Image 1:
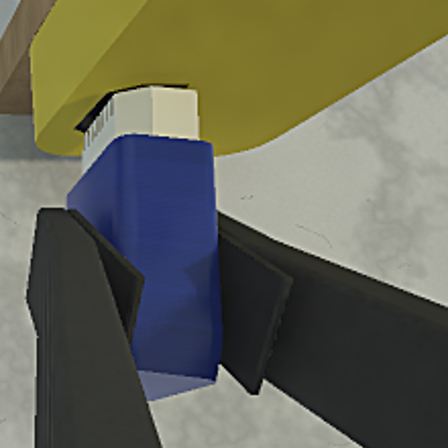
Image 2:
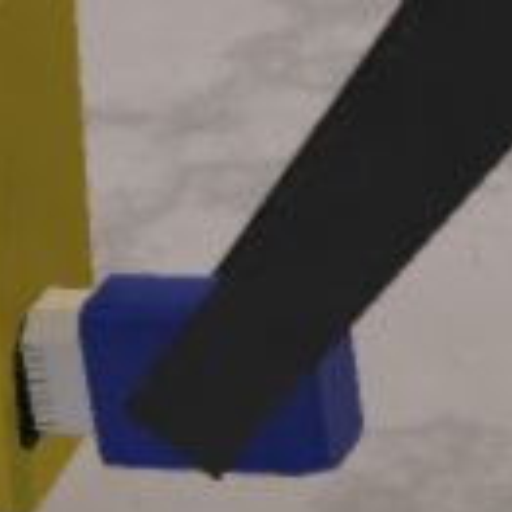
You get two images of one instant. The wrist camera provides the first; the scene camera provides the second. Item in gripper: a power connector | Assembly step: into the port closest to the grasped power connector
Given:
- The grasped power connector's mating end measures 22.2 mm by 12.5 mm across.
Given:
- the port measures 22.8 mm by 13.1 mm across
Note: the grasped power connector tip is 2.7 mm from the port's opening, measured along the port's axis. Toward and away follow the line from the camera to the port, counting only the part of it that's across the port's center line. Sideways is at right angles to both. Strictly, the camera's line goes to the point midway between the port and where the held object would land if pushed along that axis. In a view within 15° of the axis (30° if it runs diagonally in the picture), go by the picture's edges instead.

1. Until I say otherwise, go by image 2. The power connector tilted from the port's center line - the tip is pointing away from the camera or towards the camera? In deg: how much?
Away, 8°
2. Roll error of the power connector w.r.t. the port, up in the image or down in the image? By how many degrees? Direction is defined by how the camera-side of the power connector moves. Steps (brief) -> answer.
Across its tip, its midline runs from [32, 304] to [54, 430]
Matched to the port, that would run from [33, 303] to [53, 431]
So it's rolled about 2° down in the image
Answer: Down, 2°
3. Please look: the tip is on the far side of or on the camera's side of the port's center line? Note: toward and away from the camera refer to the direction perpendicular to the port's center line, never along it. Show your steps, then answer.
Image 2: tip at [43, 368], port at [28, 384]
Image 1: tip at [132, 118], port at [123, 112]
Let g be the gap along the axis, d the offset away from image 2's camera, and s the offset downward in image 2
s ≈ -2.8 mm
In image 2 it looks 2.2 mm out along the axis: 0.95 g + 0.3 d = 2.2
In image 1 it looks 1.4 mm across the axis (right is positive): 0.61 d - 0.79 s = 1.4
Solving: g = 2.7 mm, d = -1.3 mm
Answer: Camera's side
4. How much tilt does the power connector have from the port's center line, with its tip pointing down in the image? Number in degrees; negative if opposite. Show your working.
Tip at [43, 368]
50 mm back along its center line: [334, 379]
If it were straight, that would be at [347, 388]
The difference has a component of 8.3 px up in the image
At about 6.5 px/mm, that's 8.3 / 6.5 = 1.3 mm
Its rear end leans asin(1.3 / 50) = 1° that way, so its tip points down in the image
Answer: 1
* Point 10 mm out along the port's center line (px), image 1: [127, 161]
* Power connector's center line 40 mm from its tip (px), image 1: [134, 324]
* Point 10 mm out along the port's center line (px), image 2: [87, 388]
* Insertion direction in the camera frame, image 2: [-0.94, -0.11, 0.32]
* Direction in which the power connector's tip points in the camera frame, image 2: [-0.89, -0.10, 0.45]
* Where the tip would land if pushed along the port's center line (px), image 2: [27, 367]
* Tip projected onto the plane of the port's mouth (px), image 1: [130, 105]
